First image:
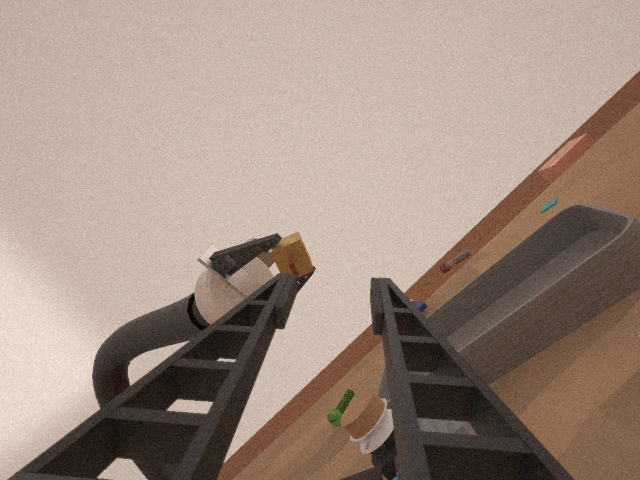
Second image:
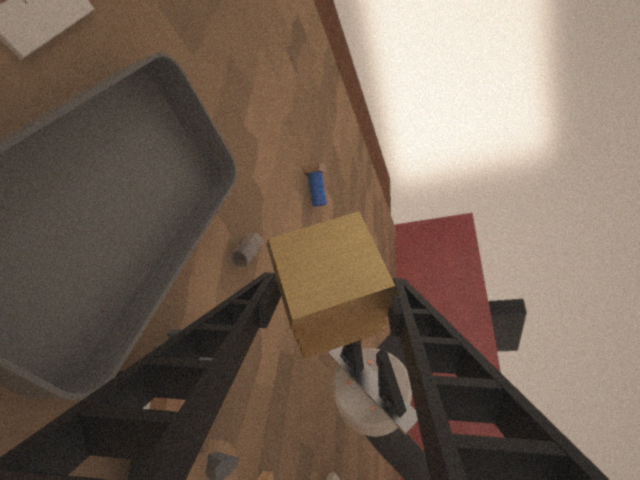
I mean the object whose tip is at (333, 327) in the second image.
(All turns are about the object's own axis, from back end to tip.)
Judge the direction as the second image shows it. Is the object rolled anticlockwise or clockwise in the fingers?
anticlockwise
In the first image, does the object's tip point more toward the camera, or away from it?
toward
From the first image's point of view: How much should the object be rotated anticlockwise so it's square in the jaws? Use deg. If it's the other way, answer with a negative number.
23
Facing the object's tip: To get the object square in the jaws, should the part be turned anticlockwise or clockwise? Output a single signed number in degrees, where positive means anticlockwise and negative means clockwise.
23
